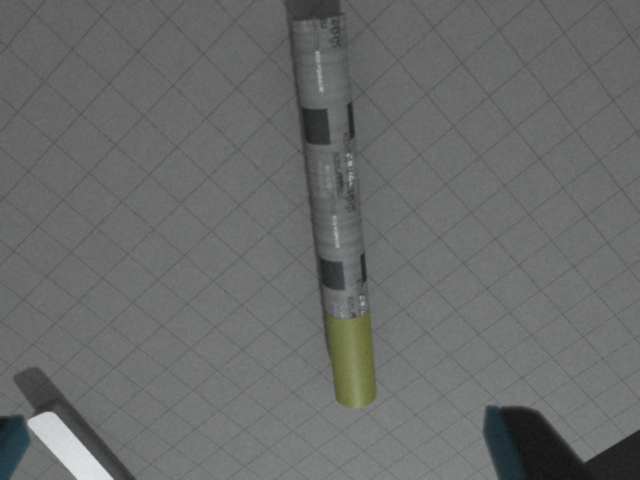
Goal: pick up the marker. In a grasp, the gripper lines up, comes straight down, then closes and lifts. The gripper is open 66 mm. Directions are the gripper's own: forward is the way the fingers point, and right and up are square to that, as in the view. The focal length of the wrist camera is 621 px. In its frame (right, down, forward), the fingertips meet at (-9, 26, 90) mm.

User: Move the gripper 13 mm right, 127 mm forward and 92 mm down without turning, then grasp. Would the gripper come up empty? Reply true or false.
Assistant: false

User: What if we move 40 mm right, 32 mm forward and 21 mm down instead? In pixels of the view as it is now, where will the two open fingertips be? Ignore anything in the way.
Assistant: (308, 391) and (629, 385)

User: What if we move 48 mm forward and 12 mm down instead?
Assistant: (129, 319) and (425, 313)
